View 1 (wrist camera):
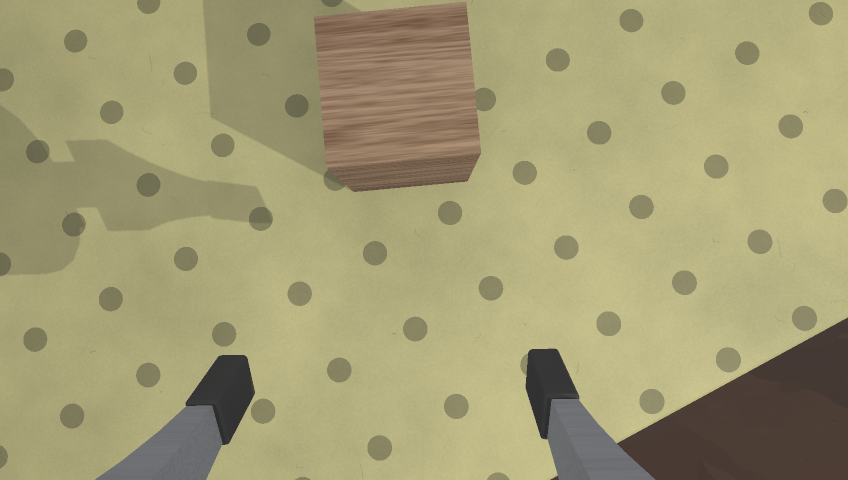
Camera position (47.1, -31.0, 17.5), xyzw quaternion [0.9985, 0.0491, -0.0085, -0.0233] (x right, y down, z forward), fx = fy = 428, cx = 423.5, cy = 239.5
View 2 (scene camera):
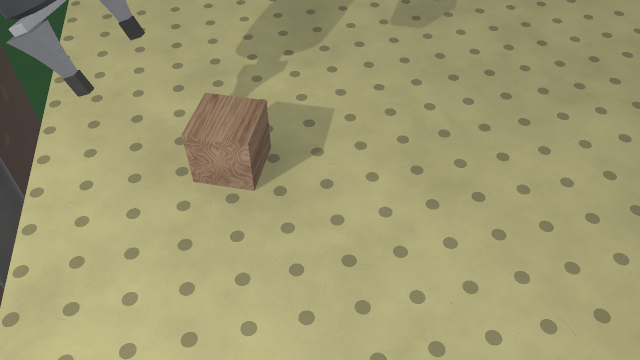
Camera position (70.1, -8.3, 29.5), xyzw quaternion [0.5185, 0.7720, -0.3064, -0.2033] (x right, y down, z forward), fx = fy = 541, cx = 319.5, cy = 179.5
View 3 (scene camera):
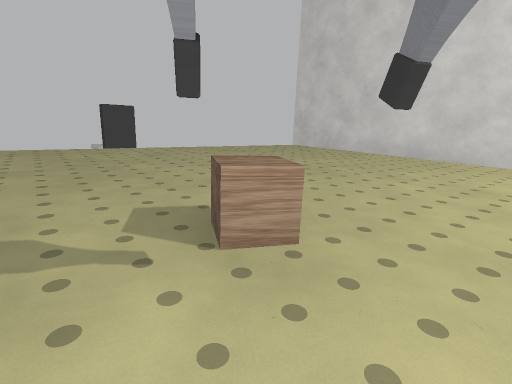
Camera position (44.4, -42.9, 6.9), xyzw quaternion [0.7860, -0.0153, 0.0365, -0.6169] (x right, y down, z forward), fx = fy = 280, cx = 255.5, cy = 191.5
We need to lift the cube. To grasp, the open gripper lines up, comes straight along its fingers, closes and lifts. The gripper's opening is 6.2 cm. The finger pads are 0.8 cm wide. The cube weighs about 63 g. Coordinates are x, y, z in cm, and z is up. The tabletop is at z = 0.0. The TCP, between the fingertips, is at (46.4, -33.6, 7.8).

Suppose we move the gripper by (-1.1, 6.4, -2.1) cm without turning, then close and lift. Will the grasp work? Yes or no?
No
